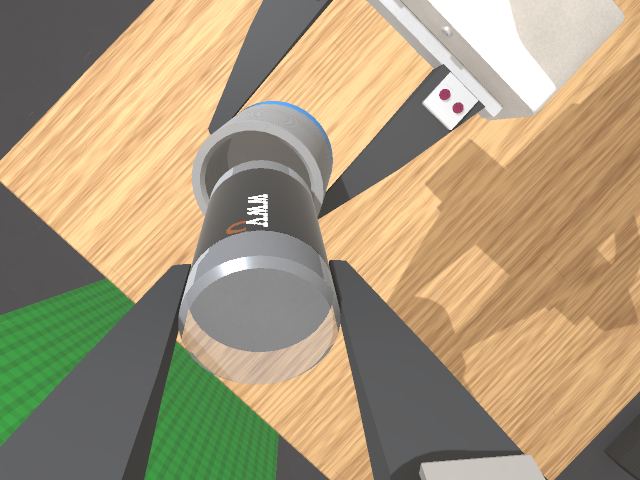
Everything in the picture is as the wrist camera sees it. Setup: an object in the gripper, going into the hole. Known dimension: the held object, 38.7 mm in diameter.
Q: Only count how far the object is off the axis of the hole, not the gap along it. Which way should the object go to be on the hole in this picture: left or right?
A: left
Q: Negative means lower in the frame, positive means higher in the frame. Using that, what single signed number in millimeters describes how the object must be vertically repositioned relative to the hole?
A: +5.0 mm
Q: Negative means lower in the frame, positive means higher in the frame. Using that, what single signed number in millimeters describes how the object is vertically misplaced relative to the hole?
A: -5.0 mm
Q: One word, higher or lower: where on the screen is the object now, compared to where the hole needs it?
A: lower
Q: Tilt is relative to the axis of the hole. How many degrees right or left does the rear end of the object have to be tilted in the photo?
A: 13° left.
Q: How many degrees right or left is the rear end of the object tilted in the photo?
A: 13° right.
